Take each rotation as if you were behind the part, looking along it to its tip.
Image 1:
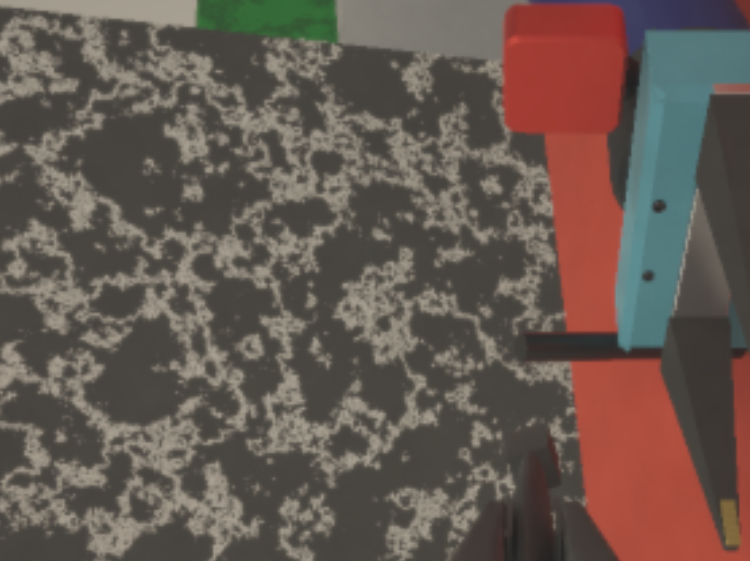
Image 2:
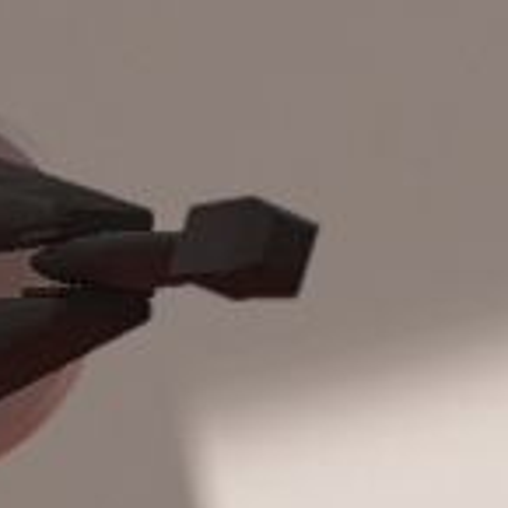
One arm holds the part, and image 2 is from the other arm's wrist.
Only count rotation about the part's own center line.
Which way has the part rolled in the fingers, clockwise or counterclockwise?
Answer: counterclockwise
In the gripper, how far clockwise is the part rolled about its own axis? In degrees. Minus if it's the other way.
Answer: -18
